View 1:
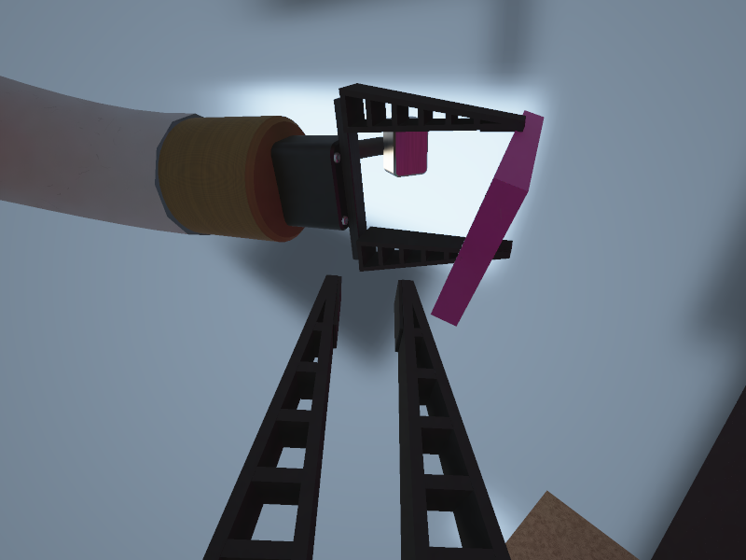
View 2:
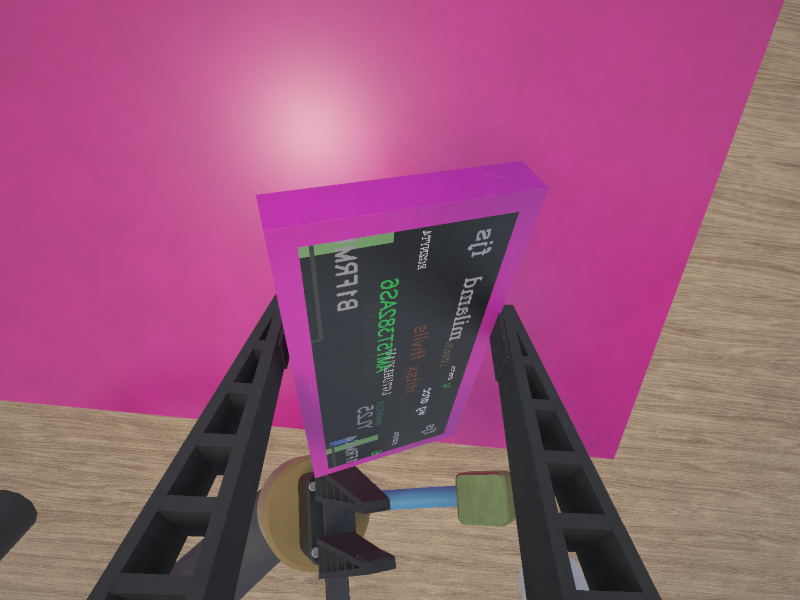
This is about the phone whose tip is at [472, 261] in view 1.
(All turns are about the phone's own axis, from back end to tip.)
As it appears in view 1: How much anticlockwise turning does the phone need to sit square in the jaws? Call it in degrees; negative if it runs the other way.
20
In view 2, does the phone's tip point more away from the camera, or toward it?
Away
